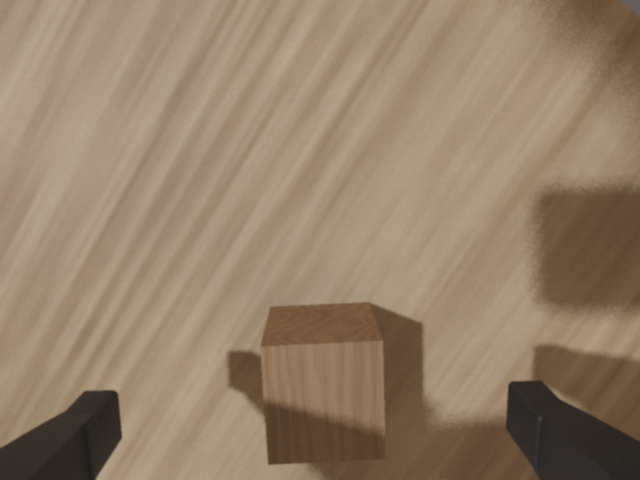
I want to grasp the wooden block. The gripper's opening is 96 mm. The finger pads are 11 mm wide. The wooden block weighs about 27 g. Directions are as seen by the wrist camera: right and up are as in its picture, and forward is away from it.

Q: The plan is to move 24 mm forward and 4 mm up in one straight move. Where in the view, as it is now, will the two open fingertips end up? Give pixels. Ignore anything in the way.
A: [151, 372] and [475, 365]

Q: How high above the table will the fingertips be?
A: 30 mm

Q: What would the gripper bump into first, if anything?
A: Nothing
